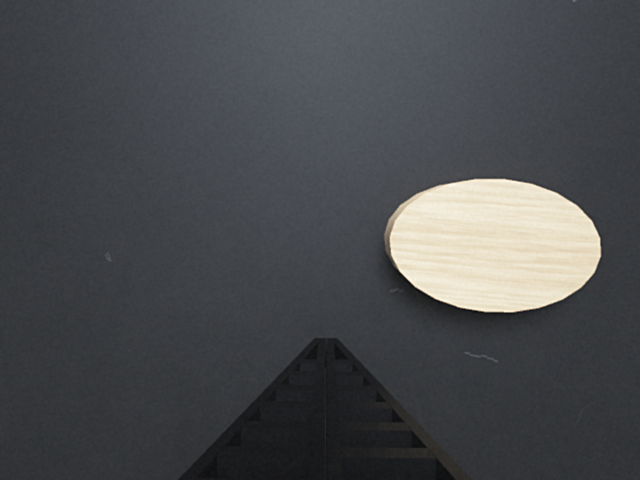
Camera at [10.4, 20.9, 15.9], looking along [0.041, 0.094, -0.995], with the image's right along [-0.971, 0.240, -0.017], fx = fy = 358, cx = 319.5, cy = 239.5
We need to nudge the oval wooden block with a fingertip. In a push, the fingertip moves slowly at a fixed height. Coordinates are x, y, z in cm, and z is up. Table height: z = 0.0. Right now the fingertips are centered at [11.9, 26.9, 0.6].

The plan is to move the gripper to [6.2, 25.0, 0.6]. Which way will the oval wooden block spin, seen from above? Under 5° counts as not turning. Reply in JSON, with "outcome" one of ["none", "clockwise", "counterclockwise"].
{"outcome": "none"}

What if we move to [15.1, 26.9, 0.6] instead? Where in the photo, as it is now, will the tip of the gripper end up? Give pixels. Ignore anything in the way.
[256, 360]
